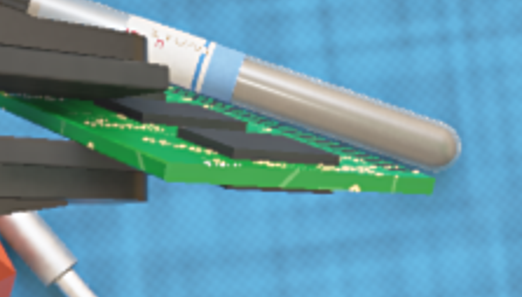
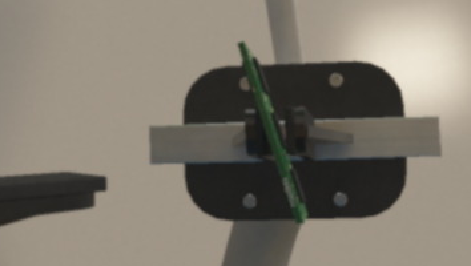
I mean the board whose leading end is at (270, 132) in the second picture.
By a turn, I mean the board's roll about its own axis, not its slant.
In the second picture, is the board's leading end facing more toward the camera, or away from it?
Toward
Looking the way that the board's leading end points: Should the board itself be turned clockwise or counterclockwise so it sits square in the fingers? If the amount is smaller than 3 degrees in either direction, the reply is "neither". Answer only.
Counterclockwise
